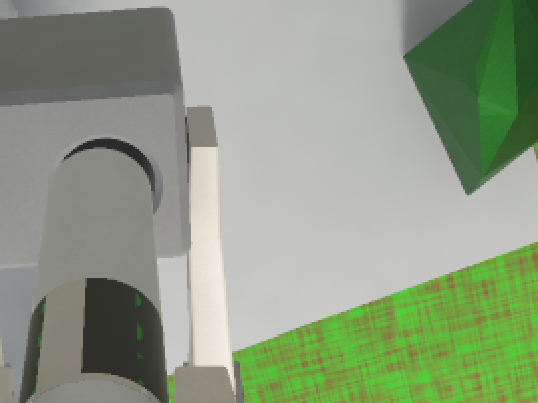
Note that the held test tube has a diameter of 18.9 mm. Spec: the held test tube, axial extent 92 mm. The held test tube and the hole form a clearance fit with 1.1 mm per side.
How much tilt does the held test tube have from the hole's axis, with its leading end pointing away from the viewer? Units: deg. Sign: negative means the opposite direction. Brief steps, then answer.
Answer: Leading end at (100, 193)
50 mm back along its center line: (95, 352)
If it were straight, that would be at (89, 357)
The difference has a component of 5.5 px toward the viewer
At about 5.86 px/mm, that's 5.5 / 5.86 = 0.9 mm
Its back end leans asin(0.9 / 50) = 1° that way, so its leading end points away from the viewer
Final answer: 1
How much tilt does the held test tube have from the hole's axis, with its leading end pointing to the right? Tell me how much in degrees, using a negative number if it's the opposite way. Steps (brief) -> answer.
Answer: Leading end at (100, 193)
50 mm back along its center line: (95, 352)
If it were straight, that would be at (89, 357)
The difference has a component of 6.3 px to the right
At about 7.27 px/mm, that's 6.3 / 7.27 = 0.9 mm
Its back end leans asin(0.9 / 50) = 1° that way, so its leading end points to the left
Final answer: -1
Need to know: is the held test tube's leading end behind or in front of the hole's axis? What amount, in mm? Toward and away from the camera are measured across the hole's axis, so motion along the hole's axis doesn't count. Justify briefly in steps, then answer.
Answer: Leading end at (100, 193), hole at (106, 187)
Gap along the axis ≈ 24.7 mm
Pushed straight in, it lands at (103, 139)
Its miss has a component of 47.4 px toward the viewer
Scale that way ≈ 4.36 px/mm
Offset = 47.4 / 4.36 = 10.9 mm
Final answer: 10.9 mm in front
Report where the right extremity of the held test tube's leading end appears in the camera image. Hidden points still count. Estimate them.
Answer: (146, 196)
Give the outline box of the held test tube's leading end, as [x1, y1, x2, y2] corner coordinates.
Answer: [53, 151, 146, 234]
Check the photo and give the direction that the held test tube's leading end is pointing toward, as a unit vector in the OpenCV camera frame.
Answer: [-0.01, -0.50, 0.87]
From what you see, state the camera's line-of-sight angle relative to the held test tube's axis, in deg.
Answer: 26
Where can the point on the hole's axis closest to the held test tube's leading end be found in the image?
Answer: (102, 245)
